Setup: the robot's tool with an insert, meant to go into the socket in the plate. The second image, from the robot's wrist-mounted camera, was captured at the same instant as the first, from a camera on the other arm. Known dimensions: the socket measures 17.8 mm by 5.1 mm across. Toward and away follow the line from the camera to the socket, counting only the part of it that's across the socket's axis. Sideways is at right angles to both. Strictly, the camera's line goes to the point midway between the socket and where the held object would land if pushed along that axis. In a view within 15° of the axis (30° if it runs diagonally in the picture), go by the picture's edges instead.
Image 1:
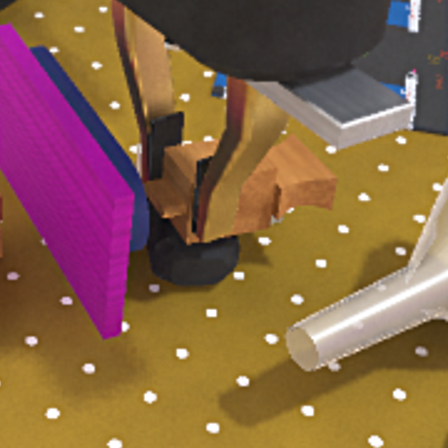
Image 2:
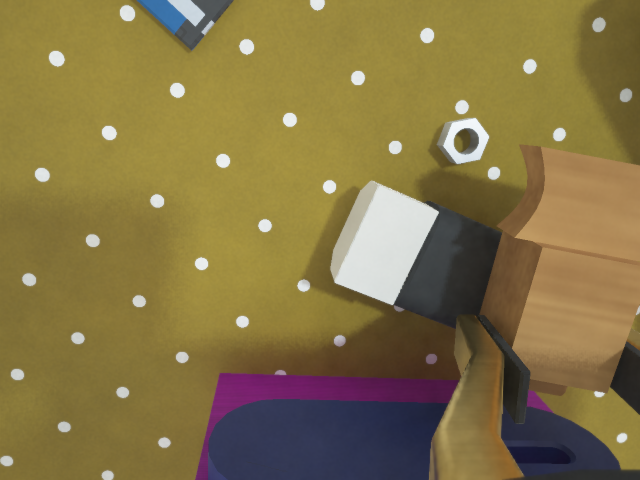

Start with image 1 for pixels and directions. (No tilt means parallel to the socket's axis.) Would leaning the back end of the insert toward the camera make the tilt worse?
Yes
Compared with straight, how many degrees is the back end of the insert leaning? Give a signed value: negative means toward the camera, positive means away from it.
-4°
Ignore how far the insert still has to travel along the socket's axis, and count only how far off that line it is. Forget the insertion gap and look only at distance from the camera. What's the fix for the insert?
Move it toward the camera.
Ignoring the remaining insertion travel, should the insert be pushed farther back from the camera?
No.
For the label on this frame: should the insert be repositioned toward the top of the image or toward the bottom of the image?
Top
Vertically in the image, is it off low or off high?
Low
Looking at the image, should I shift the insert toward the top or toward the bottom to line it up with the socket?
Shift it toward the top of the image.
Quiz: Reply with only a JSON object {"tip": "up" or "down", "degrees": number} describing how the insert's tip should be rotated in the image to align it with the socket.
{"tip": "down", "degrees": 4}
